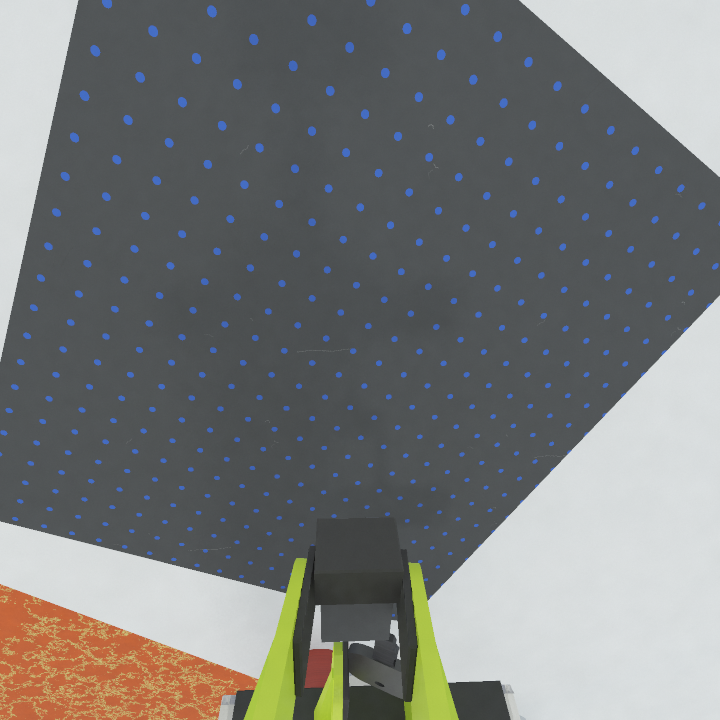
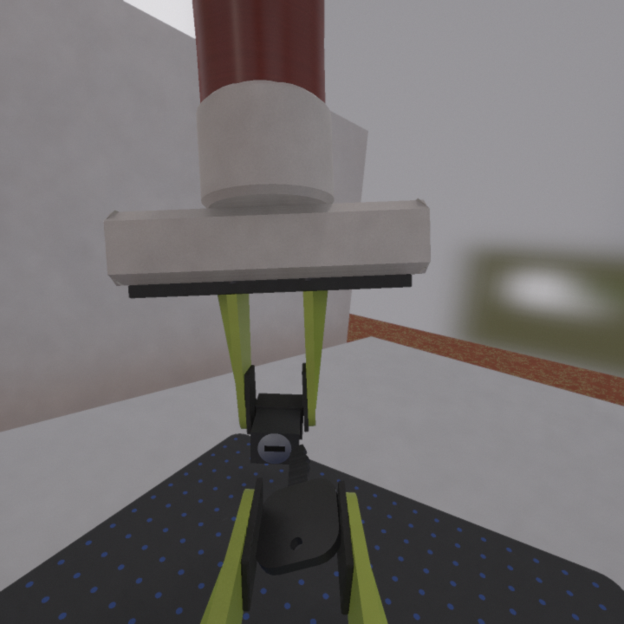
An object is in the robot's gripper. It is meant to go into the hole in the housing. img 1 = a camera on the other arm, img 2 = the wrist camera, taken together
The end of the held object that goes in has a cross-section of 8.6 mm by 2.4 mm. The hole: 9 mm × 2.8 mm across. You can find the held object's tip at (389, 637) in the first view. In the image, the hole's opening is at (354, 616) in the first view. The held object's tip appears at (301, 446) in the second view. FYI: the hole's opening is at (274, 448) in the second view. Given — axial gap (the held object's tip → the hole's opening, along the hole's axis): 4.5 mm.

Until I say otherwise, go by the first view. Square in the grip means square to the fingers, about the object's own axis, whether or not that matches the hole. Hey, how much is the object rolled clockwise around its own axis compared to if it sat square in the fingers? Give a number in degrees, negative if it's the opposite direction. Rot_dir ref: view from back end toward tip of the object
-22

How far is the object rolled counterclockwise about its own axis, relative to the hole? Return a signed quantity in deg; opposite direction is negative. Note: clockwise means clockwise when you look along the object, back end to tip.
22

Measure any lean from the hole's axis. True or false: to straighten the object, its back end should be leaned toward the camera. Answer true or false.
true

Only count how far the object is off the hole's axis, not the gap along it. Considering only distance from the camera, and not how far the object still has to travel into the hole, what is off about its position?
It is too close to the camera

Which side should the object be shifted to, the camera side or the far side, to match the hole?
The far side, 2 mm.

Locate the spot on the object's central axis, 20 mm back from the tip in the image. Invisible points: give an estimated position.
(385, 658)

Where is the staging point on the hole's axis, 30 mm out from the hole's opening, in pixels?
(351, 664)

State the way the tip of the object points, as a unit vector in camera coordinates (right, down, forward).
[0.03, -0.80, -0.60]

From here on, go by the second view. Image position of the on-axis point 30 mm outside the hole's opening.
(266, 499)

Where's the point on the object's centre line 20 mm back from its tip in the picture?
(299, 486)

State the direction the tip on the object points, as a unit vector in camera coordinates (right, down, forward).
[0.00, -0.35, 0.94]

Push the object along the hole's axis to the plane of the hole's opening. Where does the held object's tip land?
(301, 440)

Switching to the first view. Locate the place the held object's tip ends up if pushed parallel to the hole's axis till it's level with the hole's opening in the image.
(390, 629)
